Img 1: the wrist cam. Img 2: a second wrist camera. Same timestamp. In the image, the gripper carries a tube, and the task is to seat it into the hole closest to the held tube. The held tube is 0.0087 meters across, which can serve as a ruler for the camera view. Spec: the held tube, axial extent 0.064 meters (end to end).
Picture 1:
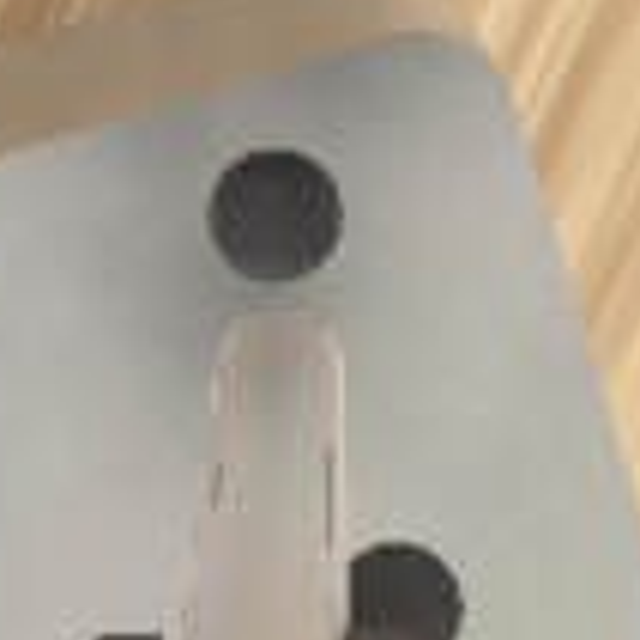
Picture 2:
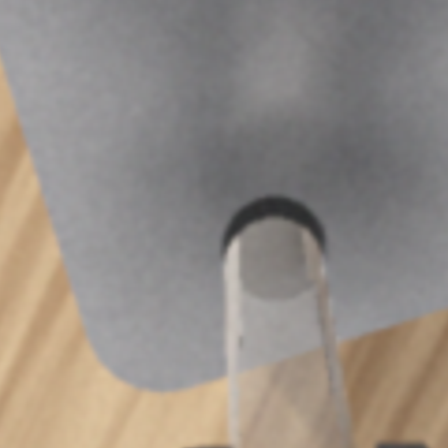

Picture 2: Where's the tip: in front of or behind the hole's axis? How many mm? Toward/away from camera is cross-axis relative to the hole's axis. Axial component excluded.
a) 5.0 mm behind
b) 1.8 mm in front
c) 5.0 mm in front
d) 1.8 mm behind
c

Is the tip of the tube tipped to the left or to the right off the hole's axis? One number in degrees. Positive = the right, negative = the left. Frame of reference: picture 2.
-3

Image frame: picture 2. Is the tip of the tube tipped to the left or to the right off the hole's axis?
Left

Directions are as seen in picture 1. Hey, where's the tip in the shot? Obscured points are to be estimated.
[280, 361]

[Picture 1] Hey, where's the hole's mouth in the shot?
[275, 215]

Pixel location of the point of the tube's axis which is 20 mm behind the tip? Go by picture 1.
[273, 482]

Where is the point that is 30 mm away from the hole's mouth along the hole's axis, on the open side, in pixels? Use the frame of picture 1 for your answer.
[285, 355]

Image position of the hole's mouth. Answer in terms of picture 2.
[274, 248]

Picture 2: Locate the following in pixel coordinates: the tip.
[273, 263]

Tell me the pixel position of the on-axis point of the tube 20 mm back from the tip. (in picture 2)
[283, 360]

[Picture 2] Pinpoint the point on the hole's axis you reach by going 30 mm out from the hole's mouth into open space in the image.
[272, 384]

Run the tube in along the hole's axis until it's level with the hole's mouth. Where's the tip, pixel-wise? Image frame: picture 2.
[274, 198]

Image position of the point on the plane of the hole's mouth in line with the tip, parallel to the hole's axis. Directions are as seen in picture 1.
[275, 281]

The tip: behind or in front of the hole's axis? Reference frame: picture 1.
Behind

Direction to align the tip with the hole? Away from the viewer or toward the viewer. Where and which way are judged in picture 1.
Toward
